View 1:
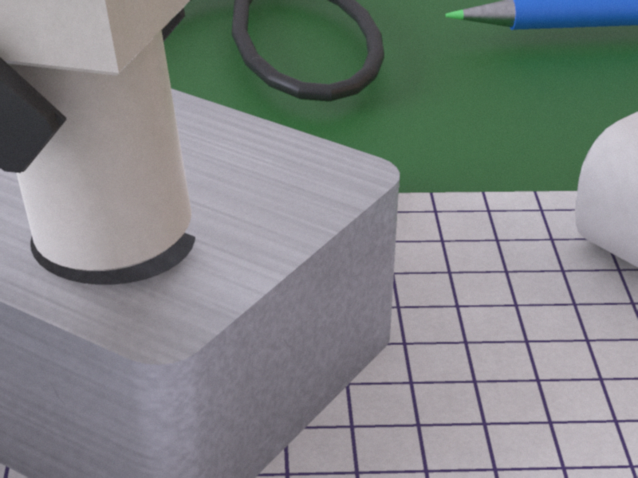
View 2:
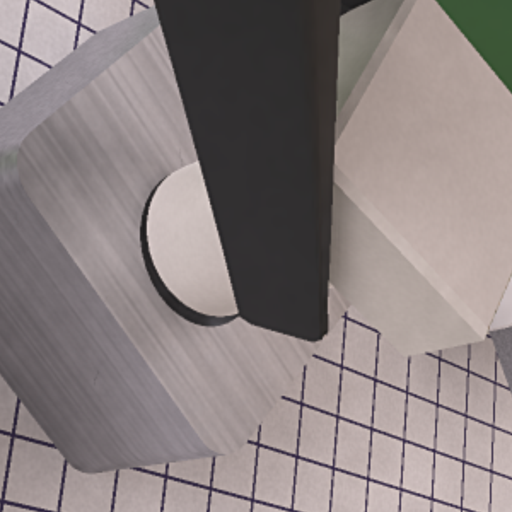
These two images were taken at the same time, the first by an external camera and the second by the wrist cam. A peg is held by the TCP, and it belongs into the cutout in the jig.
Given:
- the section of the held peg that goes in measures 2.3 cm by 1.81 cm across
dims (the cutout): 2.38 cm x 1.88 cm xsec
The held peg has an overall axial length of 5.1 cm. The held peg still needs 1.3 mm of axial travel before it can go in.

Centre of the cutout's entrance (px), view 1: [113, 237]
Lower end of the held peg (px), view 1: [113, 226]
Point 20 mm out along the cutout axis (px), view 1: [104, 115]
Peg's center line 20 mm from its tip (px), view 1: [88, 107]
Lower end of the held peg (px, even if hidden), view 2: [208, 241]
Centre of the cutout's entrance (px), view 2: [202, 248]
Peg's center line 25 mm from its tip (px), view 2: [319, 203]
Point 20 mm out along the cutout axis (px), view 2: [299, 220]
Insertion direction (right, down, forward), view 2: [-0.76, 0.16, 0.63]
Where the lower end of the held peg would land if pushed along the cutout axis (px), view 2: [202, 243]
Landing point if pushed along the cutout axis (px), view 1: [113, 234]

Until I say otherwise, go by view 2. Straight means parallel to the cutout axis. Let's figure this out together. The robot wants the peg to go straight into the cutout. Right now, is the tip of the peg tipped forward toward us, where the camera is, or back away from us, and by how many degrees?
Back away from us, 5.9 degrees.

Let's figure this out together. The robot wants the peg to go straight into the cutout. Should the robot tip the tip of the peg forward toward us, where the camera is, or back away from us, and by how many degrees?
Forward toward us, 5.9 degrees.

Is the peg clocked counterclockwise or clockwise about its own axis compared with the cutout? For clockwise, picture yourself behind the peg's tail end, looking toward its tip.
Counterclockwise

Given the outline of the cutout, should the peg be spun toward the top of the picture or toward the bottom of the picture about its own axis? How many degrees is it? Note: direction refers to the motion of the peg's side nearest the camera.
Up, 12.0°

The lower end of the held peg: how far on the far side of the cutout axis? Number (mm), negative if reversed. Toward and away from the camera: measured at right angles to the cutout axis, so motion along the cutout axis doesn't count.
0.5

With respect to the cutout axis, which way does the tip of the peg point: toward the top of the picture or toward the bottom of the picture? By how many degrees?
Down, 1.8°

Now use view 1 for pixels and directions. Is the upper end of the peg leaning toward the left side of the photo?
Yes
